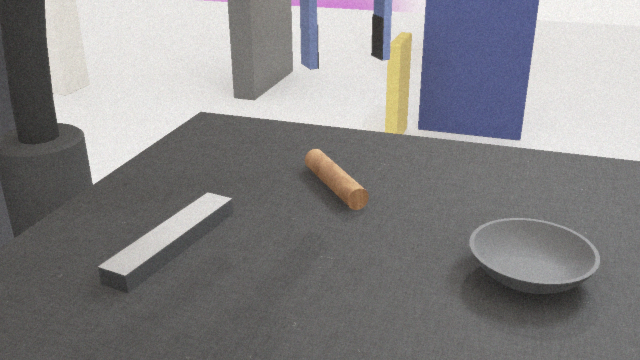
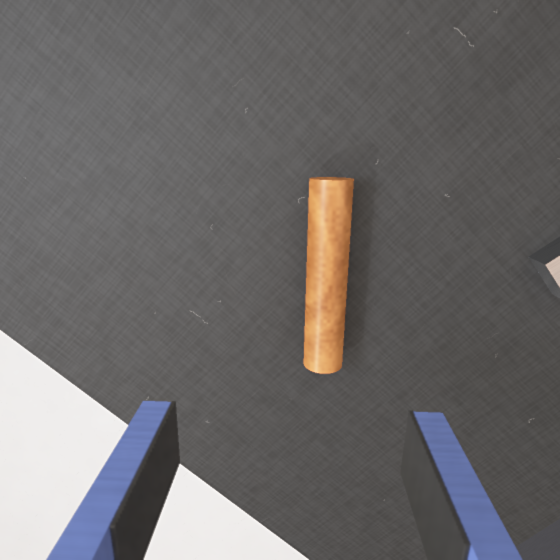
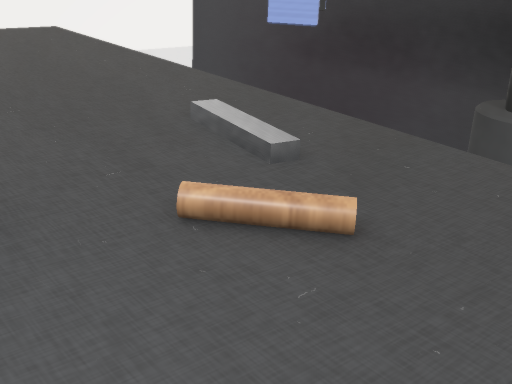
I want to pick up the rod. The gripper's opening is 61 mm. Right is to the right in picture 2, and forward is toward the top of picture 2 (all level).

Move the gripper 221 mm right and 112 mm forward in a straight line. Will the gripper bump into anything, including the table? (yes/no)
no
